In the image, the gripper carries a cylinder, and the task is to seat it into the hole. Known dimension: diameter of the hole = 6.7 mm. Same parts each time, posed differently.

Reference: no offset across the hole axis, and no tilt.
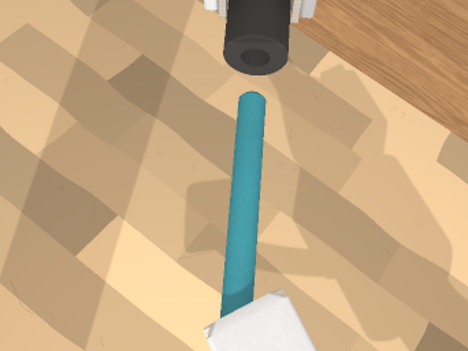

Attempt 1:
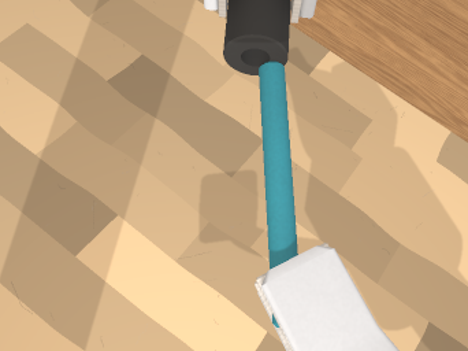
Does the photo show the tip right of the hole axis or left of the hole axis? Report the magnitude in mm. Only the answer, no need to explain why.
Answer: Right, 3.8 mm
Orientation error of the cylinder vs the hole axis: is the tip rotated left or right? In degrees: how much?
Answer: Left, 6°
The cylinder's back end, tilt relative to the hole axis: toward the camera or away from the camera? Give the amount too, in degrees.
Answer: Away, 3°
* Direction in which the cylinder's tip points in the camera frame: [-0.05, -0.97, 0.24]
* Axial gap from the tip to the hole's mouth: 0.4 mm

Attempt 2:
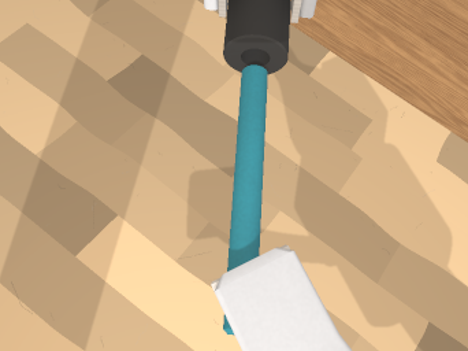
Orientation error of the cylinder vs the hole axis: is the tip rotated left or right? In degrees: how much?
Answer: Left, 1°
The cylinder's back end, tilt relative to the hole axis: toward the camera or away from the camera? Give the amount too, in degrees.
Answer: Toward, 3°
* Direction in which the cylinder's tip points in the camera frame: [0.05, -0.94, 0.34]
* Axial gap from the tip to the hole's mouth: 2.1 mm

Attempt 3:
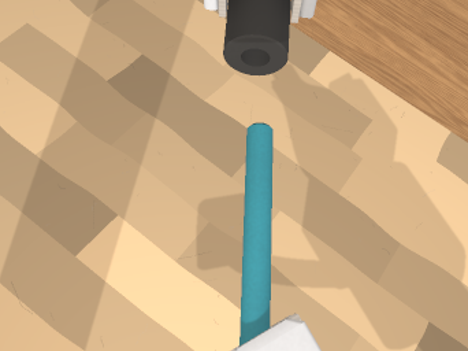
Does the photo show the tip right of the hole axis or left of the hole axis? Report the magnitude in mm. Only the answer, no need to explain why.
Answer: Right, 2.2 mm
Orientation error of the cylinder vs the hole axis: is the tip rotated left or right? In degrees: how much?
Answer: Left, 2°
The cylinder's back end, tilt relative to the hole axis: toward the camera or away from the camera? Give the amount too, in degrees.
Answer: Away, 1°
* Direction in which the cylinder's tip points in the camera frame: [0.03, -0.96, 0.28]
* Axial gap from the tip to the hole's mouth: 14.3 mm

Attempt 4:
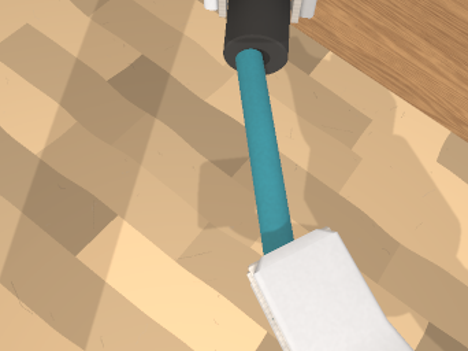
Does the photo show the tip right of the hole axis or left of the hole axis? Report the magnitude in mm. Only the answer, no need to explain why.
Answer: Left, 1.6 mm
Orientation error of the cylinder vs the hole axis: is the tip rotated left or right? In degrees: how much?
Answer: Left, 11°
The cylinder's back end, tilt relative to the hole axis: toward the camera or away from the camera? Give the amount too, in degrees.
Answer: Toward, 5°
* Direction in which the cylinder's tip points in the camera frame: [-0.13, -0.92, 0.37]
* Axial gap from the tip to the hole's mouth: 0.6 mm

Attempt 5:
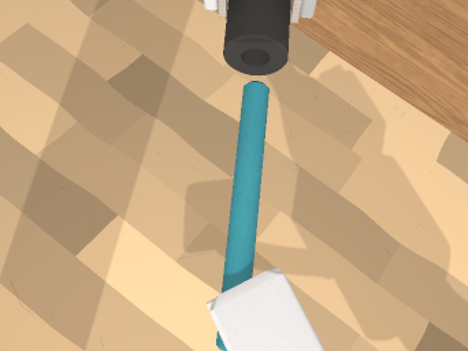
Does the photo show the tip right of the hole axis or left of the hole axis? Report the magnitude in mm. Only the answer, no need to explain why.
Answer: Right, 0.7 mm
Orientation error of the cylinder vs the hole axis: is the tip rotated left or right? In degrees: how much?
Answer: Right, 1°
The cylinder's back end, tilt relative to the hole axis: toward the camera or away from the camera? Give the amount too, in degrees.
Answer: Away, 4°
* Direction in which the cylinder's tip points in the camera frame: [0.09, -0.97, 0.23]
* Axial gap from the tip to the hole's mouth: 5.3 mm

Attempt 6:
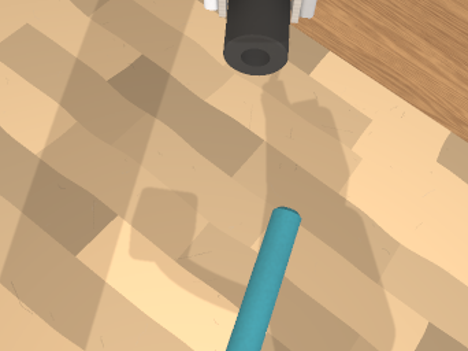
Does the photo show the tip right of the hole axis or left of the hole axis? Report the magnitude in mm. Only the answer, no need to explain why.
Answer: Right, 8.9 mm
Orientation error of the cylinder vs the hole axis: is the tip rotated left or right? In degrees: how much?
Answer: Right, 15°
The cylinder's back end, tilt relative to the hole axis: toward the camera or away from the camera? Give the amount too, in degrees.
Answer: Toward, 2°
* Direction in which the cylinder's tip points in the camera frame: [0.32, -0.90, 0.31]
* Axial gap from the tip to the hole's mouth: 35.7 mm

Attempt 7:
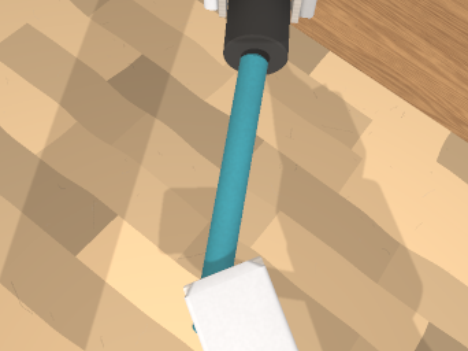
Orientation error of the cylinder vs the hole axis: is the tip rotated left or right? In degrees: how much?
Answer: Right, 5°
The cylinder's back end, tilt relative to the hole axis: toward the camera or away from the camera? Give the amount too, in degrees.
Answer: Away, 9°
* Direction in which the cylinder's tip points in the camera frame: [0.16, -0.98, 0.14]
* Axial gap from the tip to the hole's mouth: 3.3 mm
